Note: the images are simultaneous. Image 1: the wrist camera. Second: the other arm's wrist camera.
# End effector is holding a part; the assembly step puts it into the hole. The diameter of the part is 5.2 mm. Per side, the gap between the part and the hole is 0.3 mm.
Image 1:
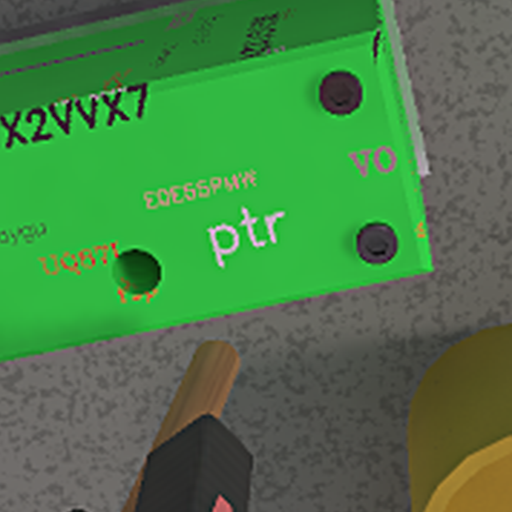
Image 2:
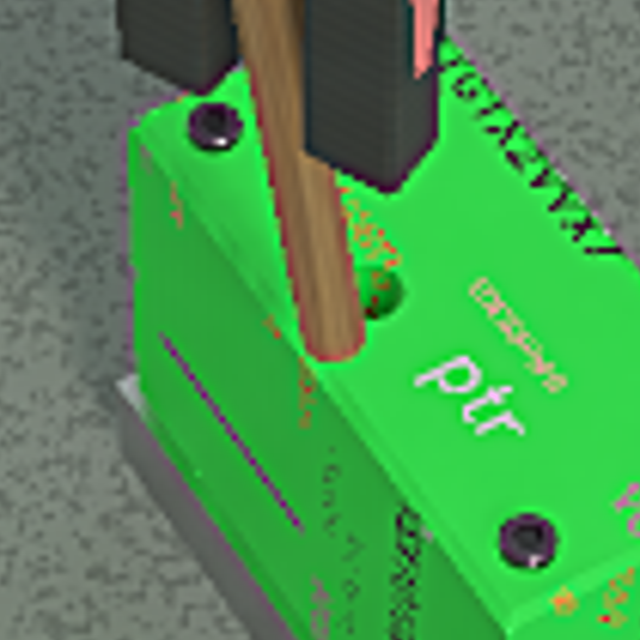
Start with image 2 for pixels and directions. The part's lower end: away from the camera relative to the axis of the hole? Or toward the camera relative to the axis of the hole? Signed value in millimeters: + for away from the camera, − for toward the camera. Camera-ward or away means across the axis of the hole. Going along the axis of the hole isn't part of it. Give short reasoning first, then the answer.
Image 2: tip at (334, 340), hole at (370, 291)
Image 1: tip at (217, 358), hole at (136, 272)
Let g be the gap along the axis, d the offset away from image 2's camera, and s the offset to the right in image 2
s ≈ -2.7 mm
In image 2 it looks -4.1 mm out along the axis: 0.6 g + 0.8 d + 0.01 s = -4.1
In image 1 it looks 11.8 mm across the axis (right is positive): -1.0 d - 0.04 s = 11.8
Solving: g = 8.8 mm, d = -11.7 mm
So: -11.7
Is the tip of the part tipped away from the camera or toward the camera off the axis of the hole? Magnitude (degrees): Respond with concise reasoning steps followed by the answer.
Tip at (334, 340)
30 mm back along its center line: (282, 72)
If it were straight, that would be at (345, 99)
The difference has a component of 28.2 px away from the camera
At about 10.67 px/mm, that's 28.2 / 10.67 = 2.6 mm
Its tail end leans asin(2.6 / 30) = 5° that way, so its tip points toward the camera
So: Toward, 5°
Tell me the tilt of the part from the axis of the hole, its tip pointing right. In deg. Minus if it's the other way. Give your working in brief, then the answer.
Tip at (334, 340)
30 mm back along its center line: (282, 72)
If it were straight, that would be at (345, 99)
The difference has a component of 65.1 px left
At about 13.8 px/mm, that's 65.1 / 13.8 = 4.7 mm
Its tail end leans asin(4.7 / 30) = 9° that way, so its tip points right
So: 9
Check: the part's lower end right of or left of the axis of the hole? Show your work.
Tip at (334, 340), hole at (370, 291)
Gap along the axis ≈ 9.0 mm
Pushed straight in, it lands at (331, 405)
Its miss has a component of 32.5 px left
Scale that way ≈ 12.13 px/mm
Offset = 32.5 / 12.13 = 2.7 mm
So: Left
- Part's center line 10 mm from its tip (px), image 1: (196, 408)
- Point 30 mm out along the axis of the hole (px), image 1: (89, 390)
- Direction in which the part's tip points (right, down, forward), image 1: [0.14, -0.49, 0.86]
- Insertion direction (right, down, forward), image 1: [0.00, -0.39, 0.92]
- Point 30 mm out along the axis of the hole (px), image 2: (384, 58)
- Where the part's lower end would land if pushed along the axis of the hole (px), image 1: (225, 324)
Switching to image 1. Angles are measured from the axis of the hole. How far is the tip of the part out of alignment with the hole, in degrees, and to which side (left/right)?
5 degrees, right
